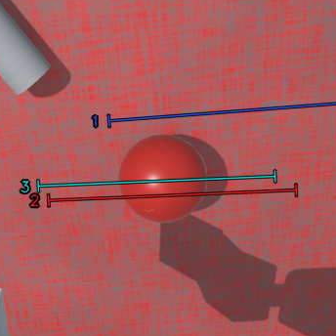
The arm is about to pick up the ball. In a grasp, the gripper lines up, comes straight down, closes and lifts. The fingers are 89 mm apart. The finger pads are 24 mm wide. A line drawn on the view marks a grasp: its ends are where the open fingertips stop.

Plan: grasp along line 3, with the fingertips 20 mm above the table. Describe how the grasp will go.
It's held firmly, and lifts cleanly.
